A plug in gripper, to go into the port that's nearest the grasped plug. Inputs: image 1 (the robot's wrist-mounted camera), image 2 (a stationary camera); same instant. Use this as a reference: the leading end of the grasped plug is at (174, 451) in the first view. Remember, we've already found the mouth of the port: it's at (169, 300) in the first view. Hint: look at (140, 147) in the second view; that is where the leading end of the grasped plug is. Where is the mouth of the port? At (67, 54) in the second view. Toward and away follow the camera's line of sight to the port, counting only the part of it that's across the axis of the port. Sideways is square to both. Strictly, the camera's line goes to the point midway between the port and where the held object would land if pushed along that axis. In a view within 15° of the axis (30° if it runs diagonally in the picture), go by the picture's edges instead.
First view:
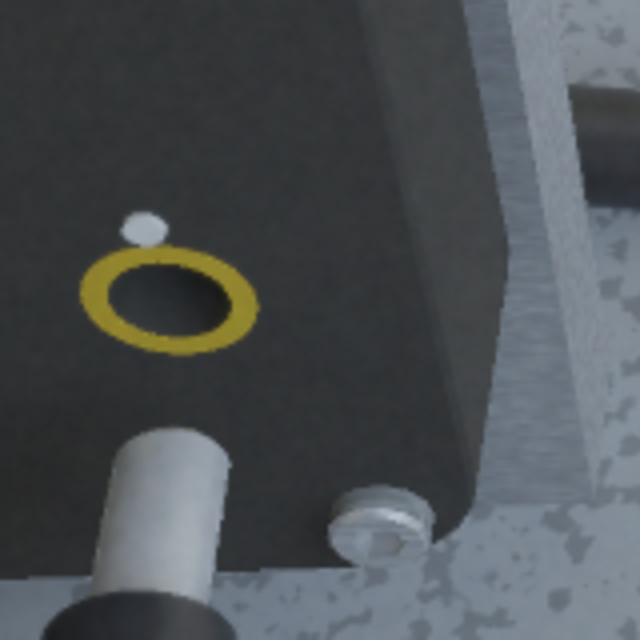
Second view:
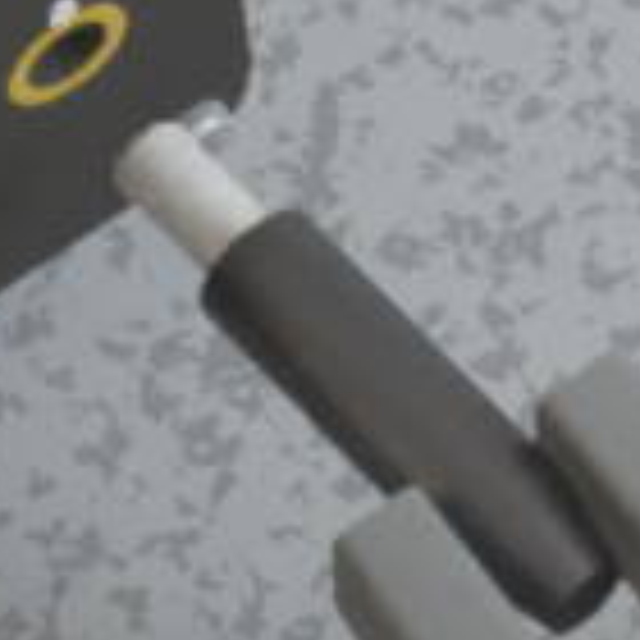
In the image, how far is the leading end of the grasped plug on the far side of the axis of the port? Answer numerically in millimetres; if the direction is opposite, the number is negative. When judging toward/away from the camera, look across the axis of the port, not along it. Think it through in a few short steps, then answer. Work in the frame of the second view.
The second view: tip at (140, 147), port at (67, 54)
The first view: tip at (174, 451), port at (169, 300)
Let g be the gap along the axis, d the offset away from the second view's camera, and s the offset to the right in the second view
s ≈ -0.1 mm
In the second view it looks 7.4 mm out along the axis: 0.91 g + 0.42 d = 7.4
In the first view it looks 2.1 mm across the axis (right is positive): 0.56 d + 0.83 s = 2.1
Solving: g = 6.3 mm, d = 3.9 mm
So: 3.9
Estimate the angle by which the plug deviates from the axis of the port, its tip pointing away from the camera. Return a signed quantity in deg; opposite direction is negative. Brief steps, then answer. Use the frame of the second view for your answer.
If it were straight, the plug would be seen about 66° from end-on
It's seen about 65° from end-on
Its tail end leans 66 - 65 = 1° towards the camera, so its tip points away from the camera
So: 1
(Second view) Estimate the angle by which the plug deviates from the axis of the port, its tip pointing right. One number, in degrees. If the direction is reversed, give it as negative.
-5
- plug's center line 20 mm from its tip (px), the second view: (347, 356)
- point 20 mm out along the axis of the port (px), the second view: (253, 284)
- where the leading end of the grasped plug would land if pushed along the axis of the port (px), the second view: (82, 75)
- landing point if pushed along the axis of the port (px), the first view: (201, 346)
